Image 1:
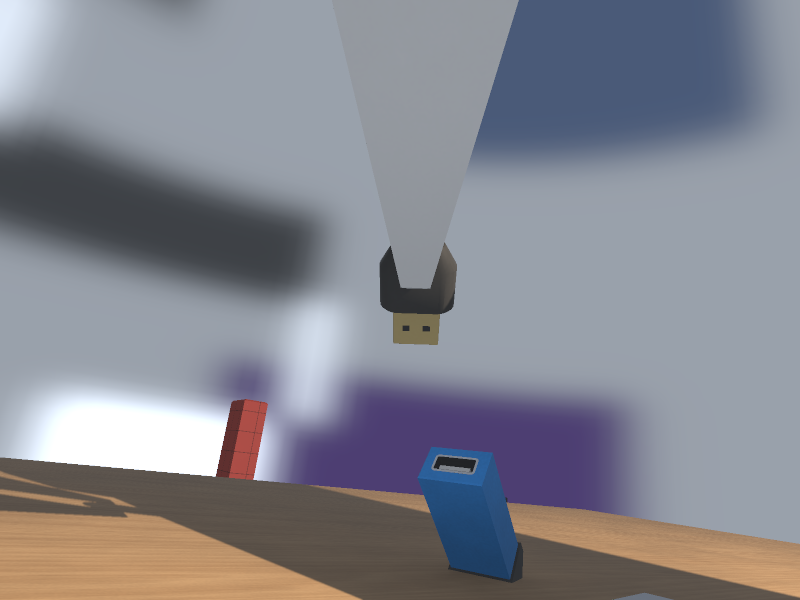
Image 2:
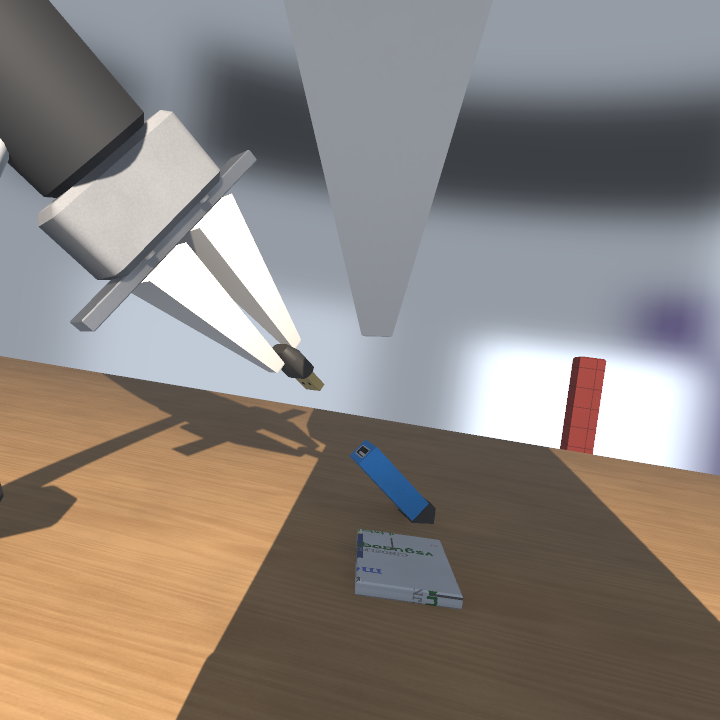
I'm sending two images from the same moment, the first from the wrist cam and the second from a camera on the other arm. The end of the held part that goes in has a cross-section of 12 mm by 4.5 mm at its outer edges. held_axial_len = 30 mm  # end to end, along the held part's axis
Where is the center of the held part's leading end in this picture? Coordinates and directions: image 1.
(415, 339)

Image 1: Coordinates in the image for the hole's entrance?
(454, 464)

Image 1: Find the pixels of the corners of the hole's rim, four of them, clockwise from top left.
(438, 456), (476, 460), (472, 473), (433, 468)

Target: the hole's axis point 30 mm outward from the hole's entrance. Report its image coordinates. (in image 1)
(429, 385)

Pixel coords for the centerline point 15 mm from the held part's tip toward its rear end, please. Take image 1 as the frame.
(417, 294)

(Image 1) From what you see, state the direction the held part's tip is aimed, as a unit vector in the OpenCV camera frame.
[-0.01, 0.80, 0.60]

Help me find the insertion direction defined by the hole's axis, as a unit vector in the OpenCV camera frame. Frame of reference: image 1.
[0.28, 0.85, 0.44]

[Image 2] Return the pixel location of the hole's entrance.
(362, 451)

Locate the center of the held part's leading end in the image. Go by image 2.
(315, 387)

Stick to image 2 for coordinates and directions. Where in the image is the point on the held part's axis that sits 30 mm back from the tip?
(278, 348)

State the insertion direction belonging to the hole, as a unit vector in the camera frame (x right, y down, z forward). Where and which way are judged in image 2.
[0.65, 0.73, 0.23]

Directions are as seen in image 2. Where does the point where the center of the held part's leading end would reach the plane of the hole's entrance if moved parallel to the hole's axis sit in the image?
(367, 443)

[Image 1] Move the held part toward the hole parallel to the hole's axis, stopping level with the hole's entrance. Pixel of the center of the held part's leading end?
(451, 451)

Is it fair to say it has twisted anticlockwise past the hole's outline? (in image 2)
Yes

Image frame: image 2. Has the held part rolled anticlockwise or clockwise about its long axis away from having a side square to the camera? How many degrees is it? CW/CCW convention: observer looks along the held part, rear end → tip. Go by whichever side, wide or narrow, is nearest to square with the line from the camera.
Anticlockwise, 24°

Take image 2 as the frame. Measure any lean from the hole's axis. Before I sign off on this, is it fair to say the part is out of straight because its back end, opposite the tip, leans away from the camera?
No

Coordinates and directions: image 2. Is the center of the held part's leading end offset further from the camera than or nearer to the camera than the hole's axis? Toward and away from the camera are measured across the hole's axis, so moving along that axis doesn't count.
Further

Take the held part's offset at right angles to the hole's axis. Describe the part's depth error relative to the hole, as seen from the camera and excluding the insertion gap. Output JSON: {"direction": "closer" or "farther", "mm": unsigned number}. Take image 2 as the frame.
{"direction": "farther", "mm": 2.8}
